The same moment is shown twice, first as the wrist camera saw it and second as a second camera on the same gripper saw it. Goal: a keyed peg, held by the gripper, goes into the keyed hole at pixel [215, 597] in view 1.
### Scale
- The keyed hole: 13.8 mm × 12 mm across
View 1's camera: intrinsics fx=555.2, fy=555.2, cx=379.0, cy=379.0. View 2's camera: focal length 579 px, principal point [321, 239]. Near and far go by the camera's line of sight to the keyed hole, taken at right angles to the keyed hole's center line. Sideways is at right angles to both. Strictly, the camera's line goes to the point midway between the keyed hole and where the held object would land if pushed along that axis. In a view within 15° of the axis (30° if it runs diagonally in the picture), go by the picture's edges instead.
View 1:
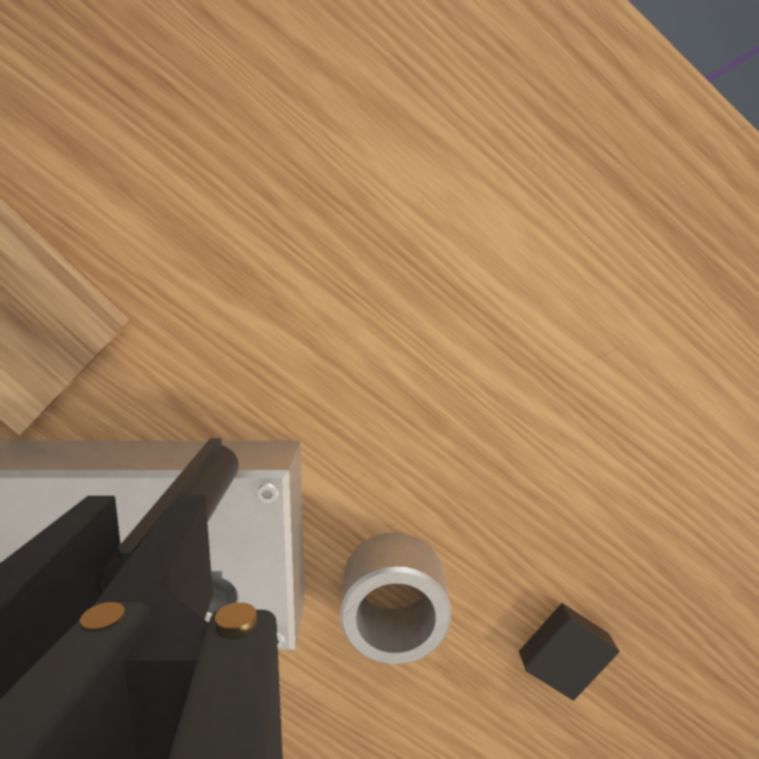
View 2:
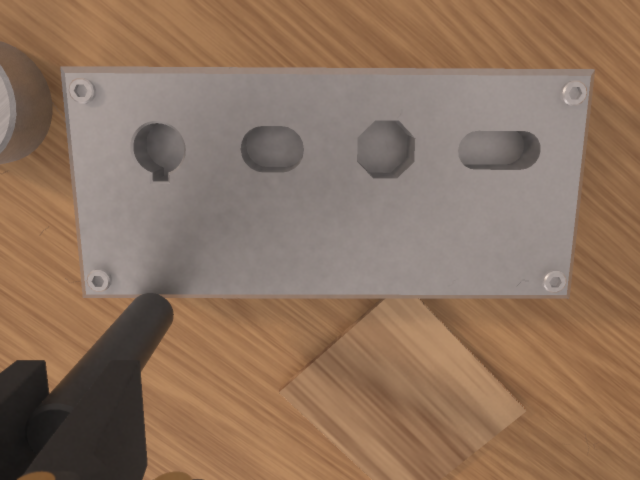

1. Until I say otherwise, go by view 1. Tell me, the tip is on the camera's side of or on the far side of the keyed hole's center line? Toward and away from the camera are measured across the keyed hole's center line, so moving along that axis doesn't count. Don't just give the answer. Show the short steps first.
View 1: tip at [218, 463], keyed hole at [215, 597]
View 2: tip at [152, 313], keyed hole at [158, 149]
Let g be the gap along the axis, d the offset away from view 1's camera, and s the offset to the right in view 1
s ≈ -16.7 mm
In view 1 it looks -30.1 mm out along the axis: 0.61 g + 0.79 d + 0.06 s = -30.1
In view 2 it looks 15.7 mm out along the axis: 0.27 g - 0.7 d + 0.66 s = 15.7
Solving: g = 1.2 mm, d = -37.7 mm
Answer: camera's side
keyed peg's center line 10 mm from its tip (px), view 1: [207, 478]
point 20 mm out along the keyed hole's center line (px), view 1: [193, 646]
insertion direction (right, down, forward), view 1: [-0.01, -0.24, 0.97]
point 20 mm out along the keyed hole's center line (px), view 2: [132, 157]
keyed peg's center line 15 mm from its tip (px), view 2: [134, 336]
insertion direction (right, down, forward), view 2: [-0.01, -0.24, 0.97]
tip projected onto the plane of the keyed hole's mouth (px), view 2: [153, 311]
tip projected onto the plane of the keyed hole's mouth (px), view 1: [219, 461]

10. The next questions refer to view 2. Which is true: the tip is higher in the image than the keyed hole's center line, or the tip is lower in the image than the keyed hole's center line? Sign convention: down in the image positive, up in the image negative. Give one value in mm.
41.0
